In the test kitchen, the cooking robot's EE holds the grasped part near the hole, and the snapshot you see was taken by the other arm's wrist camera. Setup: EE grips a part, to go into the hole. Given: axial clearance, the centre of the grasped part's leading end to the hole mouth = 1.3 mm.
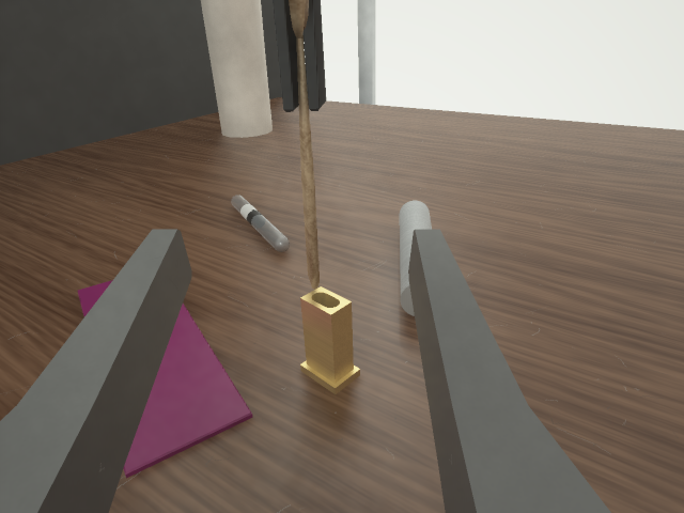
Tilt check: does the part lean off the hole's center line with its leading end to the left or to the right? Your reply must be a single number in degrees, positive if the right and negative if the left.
-1
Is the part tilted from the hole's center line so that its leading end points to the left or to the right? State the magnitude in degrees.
left, 1°
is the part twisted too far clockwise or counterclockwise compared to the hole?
clockwise
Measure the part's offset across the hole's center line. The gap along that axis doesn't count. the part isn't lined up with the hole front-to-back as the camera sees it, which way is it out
back, away from the camera
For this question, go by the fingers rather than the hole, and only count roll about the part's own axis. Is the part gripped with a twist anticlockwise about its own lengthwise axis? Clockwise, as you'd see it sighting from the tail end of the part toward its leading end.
yes
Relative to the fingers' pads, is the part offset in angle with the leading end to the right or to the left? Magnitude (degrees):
left, 2°
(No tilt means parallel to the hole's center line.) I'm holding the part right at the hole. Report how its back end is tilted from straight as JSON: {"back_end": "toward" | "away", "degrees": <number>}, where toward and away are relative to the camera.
{"back_end": "toward", "degrees": 2}
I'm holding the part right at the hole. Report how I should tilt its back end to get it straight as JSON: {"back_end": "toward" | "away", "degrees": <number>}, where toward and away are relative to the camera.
{"back_end": "away", "degrees": 2}
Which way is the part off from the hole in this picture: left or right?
left
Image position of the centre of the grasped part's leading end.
(314, 285)
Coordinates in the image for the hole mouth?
(325, 299)
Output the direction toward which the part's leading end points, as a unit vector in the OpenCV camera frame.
[0.02, 0.86, 0.50]
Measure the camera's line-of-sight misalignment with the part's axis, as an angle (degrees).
56°
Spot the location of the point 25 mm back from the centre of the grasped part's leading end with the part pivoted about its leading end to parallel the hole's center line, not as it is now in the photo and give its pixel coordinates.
(310, 232)
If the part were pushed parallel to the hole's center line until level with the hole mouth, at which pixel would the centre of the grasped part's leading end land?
(314, 288)
